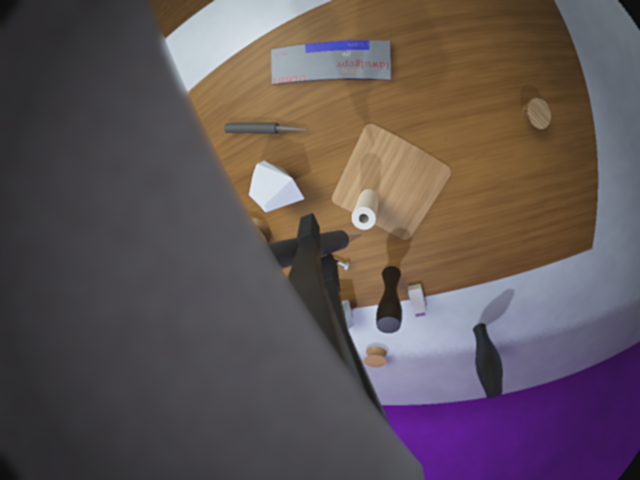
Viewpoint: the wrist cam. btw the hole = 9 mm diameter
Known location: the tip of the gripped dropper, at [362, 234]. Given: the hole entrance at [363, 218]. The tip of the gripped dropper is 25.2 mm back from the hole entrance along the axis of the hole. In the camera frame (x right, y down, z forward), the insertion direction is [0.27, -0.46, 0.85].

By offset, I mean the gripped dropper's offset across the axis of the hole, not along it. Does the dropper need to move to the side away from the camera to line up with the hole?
No
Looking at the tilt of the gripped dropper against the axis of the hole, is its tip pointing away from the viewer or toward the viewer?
Away
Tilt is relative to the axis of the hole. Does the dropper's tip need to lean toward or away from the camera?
It needs to lean toward the camera.
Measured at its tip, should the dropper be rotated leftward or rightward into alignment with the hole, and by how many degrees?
Leftward, 22°
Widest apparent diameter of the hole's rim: 11 px
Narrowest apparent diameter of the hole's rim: 10 px
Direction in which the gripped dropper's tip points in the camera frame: [0.56, -0.13, 0.82]
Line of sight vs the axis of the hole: 23 degrees
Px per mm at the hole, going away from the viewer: 1.1
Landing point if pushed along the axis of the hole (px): [365, 220]
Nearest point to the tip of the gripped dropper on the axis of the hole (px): [360, 231]
